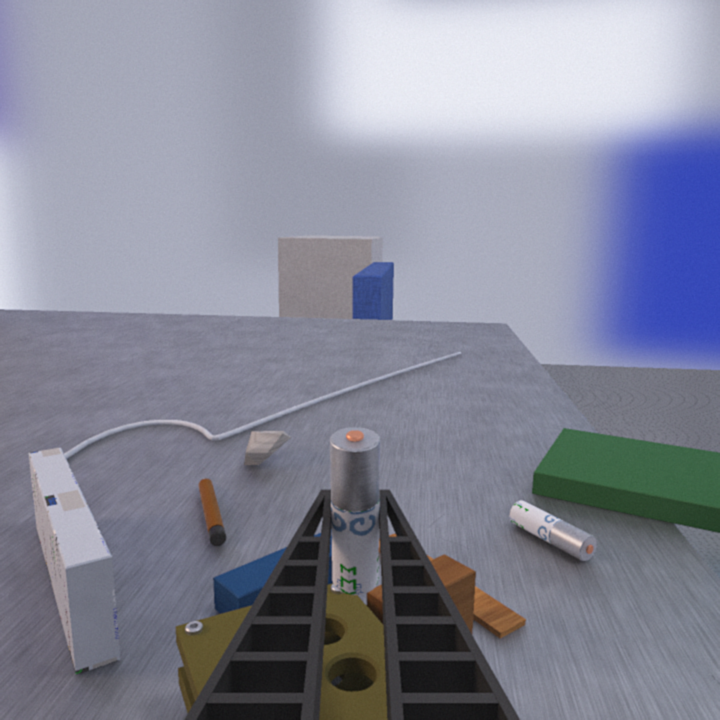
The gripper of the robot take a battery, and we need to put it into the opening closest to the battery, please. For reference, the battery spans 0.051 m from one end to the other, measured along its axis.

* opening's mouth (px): (352, 671)
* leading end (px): (355, 579)
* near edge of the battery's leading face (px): (355, 596)
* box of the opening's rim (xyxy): [328, 654, 376, 689]
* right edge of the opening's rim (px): (376, 671)
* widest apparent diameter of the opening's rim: 49 px
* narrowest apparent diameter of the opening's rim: 34 px
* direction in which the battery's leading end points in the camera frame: [0.00, 0.93, 0.36]
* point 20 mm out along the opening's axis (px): (353, 616)
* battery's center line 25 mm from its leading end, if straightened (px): (356, 505)
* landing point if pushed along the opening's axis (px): (354, 669)
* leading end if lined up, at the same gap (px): (353, 581)
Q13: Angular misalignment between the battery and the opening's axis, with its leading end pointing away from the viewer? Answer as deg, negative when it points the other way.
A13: 9
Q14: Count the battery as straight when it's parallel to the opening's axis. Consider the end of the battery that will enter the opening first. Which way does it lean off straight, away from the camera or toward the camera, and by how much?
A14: Away from the camera, 9°
